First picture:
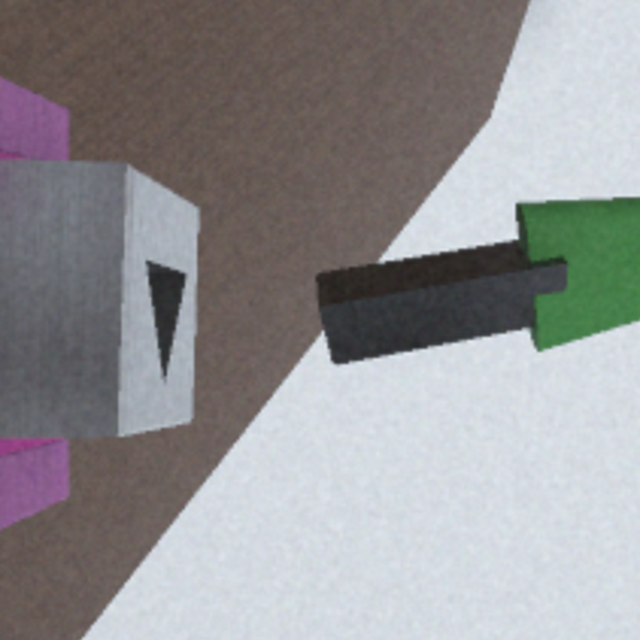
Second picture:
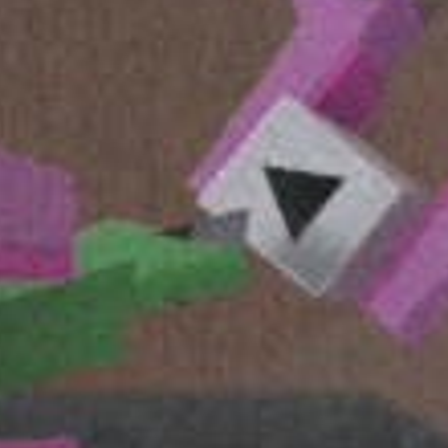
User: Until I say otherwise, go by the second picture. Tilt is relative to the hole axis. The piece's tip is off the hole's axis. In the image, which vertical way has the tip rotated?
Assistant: Up
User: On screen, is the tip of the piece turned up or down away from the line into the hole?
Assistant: up
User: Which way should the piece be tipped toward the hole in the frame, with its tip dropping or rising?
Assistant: dropping
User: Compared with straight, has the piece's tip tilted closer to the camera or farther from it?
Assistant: Farther from the camera.
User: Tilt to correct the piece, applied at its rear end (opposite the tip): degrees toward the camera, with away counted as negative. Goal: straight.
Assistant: -9°
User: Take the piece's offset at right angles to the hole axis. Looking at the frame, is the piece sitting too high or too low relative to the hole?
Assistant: Too low
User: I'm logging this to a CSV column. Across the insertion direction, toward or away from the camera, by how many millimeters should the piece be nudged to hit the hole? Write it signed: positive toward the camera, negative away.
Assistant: 3.1
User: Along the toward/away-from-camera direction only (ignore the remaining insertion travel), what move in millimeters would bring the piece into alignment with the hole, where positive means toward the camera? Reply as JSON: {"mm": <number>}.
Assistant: {"mm": 3.1}
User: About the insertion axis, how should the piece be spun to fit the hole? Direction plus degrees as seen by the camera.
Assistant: CW 25°
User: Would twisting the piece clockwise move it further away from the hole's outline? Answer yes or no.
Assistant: No
